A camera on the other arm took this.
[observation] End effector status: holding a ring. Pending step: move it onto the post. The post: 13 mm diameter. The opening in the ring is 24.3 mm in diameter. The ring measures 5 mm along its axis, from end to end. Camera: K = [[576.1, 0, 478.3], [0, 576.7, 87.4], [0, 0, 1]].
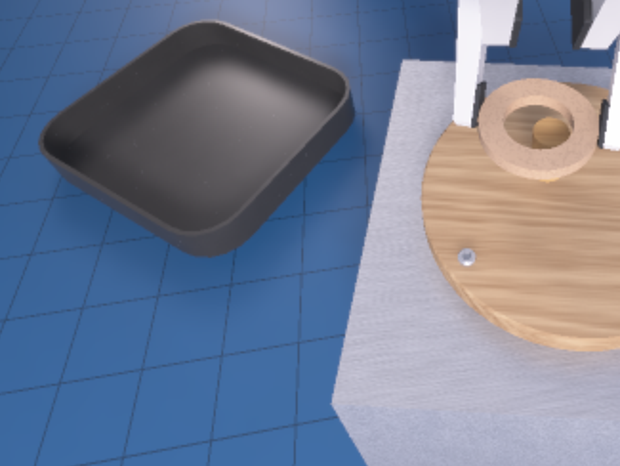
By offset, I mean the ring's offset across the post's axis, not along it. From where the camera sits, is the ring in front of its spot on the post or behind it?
in front
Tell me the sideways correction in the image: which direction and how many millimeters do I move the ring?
Right, 4.9 mm
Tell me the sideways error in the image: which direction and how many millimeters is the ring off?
Left, 4.9 mm
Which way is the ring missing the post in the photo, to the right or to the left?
It's missing it to the left.
